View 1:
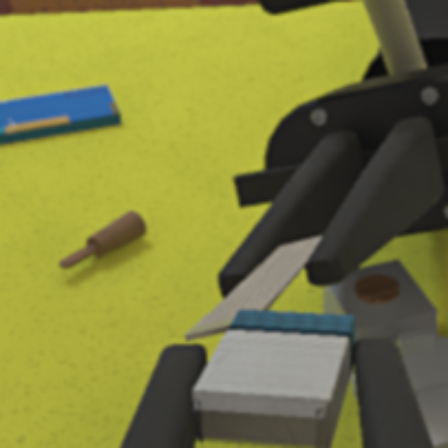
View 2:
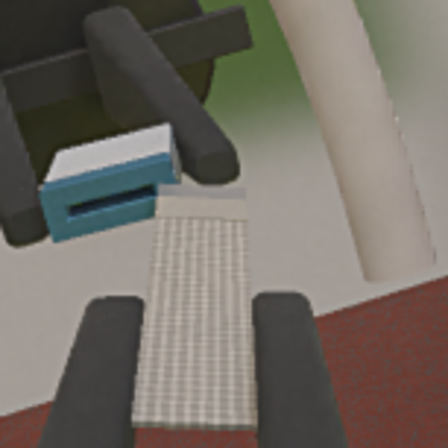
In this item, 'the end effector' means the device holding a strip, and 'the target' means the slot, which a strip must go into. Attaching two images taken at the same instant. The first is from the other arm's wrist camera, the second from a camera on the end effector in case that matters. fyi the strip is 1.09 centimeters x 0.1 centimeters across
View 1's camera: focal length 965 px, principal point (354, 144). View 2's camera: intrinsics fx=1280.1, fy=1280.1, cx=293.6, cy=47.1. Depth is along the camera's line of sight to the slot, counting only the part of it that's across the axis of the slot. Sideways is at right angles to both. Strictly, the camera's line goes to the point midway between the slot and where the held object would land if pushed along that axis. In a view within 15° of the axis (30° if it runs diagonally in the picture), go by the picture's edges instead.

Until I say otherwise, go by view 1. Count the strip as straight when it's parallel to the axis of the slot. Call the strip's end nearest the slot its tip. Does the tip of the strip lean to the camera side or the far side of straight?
It leans to the camera side, by 5°.
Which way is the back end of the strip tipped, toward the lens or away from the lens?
Away from the lens
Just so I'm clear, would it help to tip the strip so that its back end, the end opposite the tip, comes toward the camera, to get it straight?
Yes
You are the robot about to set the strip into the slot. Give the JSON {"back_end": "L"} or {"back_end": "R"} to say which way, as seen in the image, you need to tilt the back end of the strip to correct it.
{"back_end": "L"}
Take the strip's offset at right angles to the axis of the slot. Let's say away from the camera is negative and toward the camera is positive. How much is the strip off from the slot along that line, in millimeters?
-5.9 mm
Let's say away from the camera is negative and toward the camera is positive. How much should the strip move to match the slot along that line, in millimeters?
+5.9 mm
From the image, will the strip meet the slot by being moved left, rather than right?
No
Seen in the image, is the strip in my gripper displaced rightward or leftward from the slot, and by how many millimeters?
Leftward, 10.2 mm
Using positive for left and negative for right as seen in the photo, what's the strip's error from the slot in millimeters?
+10.2 mm
